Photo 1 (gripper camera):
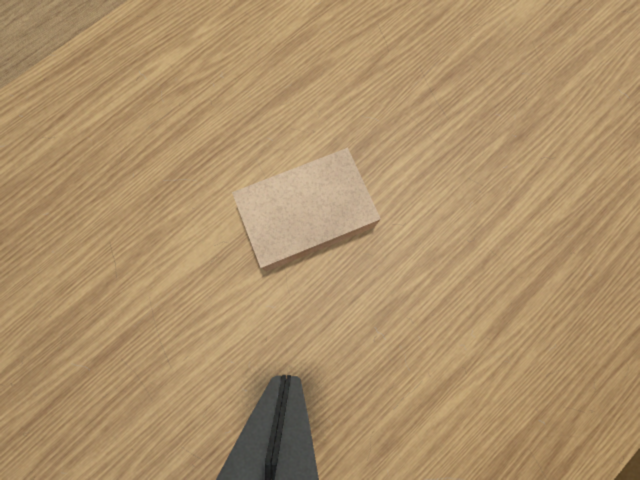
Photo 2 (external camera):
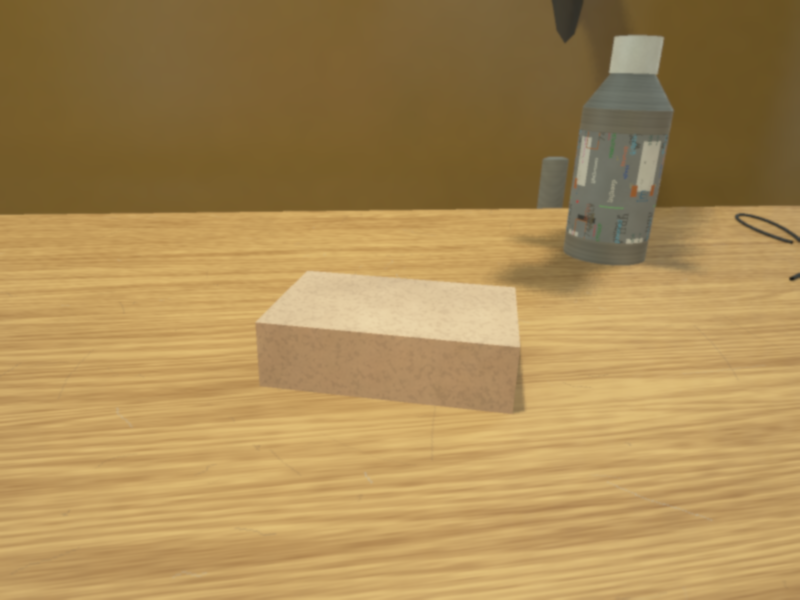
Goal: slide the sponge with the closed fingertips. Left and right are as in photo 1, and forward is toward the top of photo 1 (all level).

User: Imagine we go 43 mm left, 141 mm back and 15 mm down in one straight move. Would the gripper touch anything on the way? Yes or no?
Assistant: Yes
